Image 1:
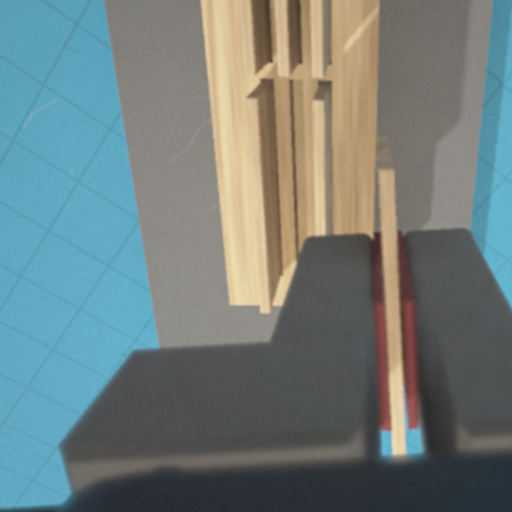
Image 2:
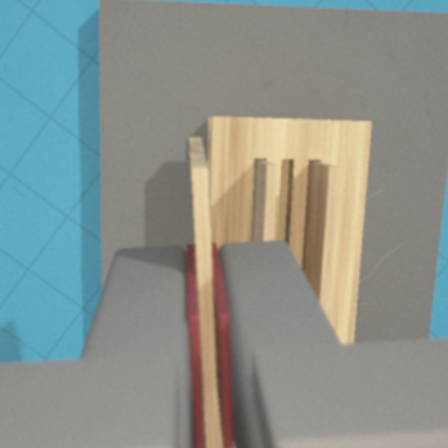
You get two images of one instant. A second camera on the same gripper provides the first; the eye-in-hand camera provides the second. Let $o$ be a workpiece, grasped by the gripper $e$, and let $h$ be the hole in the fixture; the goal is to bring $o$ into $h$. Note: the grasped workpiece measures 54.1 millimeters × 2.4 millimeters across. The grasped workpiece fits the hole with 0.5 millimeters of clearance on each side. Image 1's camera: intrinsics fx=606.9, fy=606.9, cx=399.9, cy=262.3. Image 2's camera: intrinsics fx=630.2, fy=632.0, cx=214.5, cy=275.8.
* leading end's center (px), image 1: (387, 255)
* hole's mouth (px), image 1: (299, 185)
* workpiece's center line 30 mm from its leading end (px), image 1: (392, 308)
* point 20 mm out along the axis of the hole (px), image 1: (290, 212)
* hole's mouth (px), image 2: (282, 261)
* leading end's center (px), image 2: (201, 262)
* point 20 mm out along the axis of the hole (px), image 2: (295, 278)
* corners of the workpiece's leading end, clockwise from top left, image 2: (189, 137), (201, 137), (211, 371), (201, 372)
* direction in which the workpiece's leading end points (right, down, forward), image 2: [-0.05, -0.34, 0.94]
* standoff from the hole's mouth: 30.8 mm
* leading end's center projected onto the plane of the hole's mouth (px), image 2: (197, 238)
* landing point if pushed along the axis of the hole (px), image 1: (384, 207)
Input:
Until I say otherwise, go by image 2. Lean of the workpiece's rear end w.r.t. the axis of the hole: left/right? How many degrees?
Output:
0°
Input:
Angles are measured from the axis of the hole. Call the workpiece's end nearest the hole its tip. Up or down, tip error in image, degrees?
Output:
Up 7°
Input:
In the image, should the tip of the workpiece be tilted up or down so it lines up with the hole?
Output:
down
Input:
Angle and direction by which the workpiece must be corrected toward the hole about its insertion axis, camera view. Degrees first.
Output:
4° clockwise
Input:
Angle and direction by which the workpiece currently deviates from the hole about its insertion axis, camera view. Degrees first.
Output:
4° counterclockwise
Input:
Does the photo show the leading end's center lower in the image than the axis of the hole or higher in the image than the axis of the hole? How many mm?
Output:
higher, 6.6 mm
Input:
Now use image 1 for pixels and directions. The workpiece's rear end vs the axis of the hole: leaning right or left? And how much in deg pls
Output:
left, 1°
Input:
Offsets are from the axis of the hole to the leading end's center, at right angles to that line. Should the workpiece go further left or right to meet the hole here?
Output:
left
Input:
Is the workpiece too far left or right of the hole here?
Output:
right
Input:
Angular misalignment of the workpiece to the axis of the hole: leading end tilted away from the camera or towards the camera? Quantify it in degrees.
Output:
away, 6°
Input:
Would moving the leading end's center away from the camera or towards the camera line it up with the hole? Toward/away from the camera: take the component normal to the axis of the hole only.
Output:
towards
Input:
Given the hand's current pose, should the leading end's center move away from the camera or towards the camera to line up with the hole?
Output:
towards
